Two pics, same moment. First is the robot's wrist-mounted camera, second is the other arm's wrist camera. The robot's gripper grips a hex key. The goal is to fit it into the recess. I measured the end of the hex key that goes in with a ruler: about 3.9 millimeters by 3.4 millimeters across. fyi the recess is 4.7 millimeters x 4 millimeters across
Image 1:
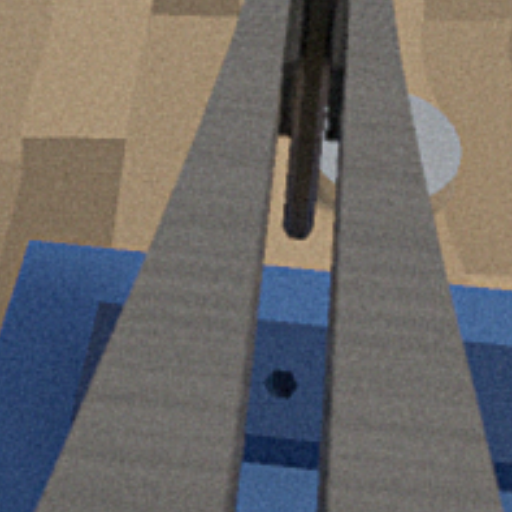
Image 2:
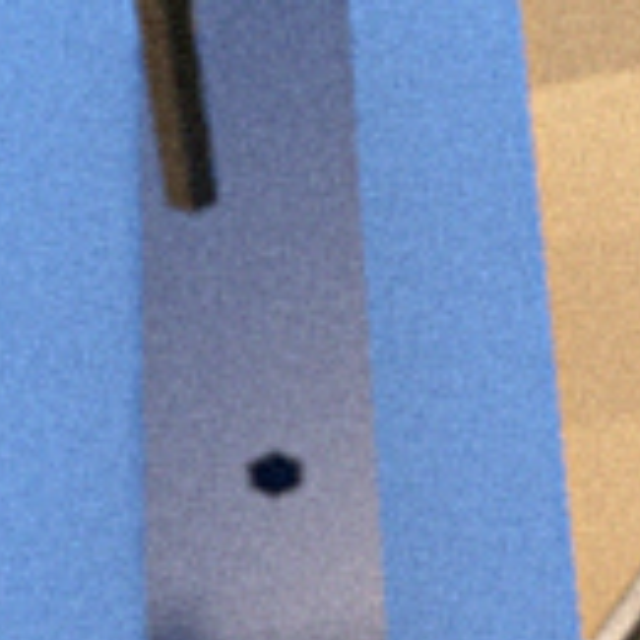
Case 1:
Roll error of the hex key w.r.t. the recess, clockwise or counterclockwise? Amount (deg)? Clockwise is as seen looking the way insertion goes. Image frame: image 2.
0°
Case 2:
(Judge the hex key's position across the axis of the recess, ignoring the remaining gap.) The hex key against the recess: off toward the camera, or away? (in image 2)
away
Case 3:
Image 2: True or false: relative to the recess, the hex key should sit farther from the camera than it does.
False
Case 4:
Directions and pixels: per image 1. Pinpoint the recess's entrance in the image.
(281, 384)
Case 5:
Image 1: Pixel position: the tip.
(297, 230)
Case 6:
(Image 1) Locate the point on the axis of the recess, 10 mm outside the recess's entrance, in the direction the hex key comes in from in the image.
(284, 336)
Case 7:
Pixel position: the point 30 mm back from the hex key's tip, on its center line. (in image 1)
(315, 42)
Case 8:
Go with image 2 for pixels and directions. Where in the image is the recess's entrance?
(275, 474)
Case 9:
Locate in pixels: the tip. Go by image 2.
(192, 196)
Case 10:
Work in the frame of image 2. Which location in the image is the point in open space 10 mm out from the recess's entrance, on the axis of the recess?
(265, 377)
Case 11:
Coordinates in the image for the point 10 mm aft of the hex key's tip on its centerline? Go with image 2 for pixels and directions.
(174, 71)
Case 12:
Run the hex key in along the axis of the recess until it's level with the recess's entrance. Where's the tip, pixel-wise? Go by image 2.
(227, 471)
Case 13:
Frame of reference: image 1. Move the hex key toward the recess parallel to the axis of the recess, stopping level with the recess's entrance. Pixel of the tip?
(286, 361)
